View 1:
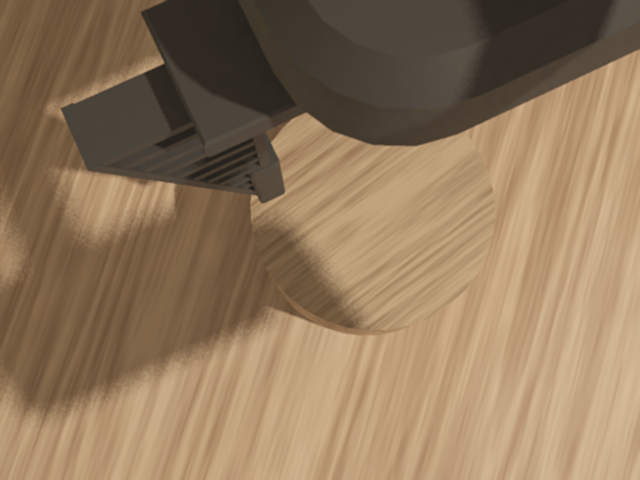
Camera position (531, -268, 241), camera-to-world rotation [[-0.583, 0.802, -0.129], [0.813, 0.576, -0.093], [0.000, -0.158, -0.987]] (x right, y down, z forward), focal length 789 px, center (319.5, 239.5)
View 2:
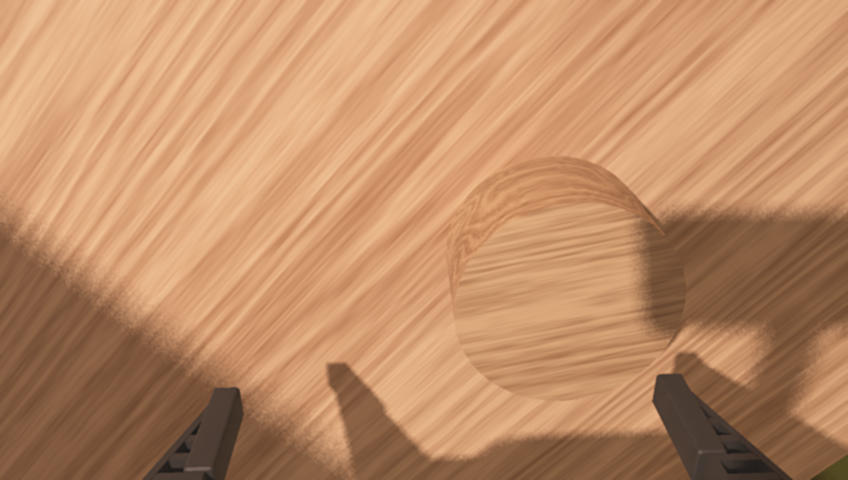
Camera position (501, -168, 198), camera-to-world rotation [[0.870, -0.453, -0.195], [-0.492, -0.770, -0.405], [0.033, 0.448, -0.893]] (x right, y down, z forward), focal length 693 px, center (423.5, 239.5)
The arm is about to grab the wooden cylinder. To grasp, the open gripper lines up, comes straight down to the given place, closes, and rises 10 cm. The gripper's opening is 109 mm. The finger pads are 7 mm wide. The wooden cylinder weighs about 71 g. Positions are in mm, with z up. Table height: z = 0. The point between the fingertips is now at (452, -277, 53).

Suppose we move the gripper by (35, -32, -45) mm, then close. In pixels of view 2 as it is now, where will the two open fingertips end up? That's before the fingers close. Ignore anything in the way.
(414, 335) and (741, 326)

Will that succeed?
No
